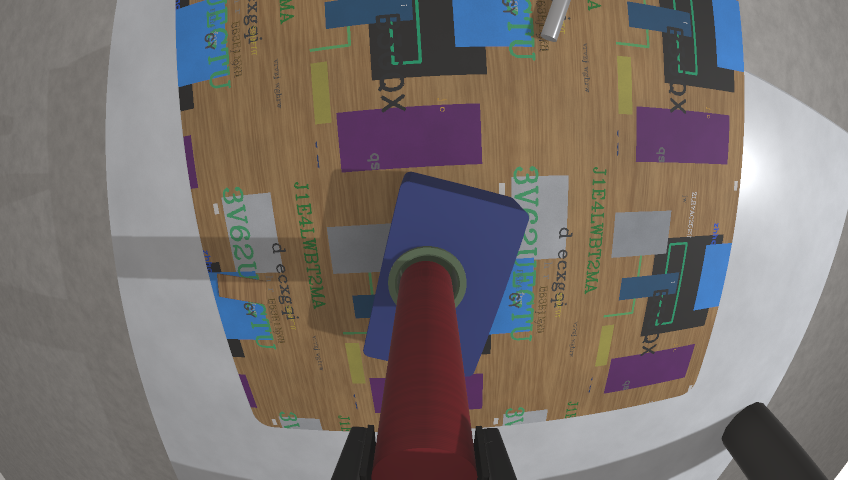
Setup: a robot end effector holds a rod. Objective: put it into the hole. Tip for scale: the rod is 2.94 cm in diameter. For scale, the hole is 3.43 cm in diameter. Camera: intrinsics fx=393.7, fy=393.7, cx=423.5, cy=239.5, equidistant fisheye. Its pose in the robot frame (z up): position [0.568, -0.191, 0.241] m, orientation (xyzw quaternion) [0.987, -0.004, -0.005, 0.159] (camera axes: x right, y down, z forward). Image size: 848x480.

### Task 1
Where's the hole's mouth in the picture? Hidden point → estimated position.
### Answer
(427, 284)
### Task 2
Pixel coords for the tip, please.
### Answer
(425, 285)
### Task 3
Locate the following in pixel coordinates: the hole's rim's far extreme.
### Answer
(427, 311)
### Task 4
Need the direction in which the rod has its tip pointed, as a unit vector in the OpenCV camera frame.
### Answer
[0.01, -0.31, 0.95]
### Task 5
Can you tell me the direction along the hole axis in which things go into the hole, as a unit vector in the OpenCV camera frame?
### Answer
[0.01, -0.31, 0.95]
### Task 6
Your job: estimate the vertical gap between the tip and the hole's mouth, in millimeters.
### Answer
0.2 mm
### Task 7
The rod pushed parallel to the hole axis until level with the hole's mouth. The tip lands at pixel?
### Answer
(425, 285)
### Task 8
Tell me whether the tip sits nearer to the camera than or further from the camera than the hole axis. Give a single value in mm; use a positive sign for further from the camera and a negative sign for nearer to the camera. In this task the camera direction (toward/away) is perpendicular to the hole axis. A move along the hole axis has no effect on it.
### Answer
0.2
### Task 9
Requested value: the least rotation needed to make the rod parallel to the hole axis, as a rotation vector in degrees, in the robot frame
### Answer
[0, 0, 0]
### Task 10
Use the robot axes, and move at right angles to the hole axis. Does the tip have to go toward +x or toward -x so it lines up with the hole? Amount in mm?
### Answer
+x, 0.8 mm
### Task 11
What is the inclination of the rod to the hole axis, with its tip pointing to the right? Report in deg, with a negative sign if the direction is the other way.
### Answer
-0.1
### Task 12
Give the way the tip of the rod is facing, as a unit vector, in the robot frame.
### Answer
[0.00, 0.00, -1.00]
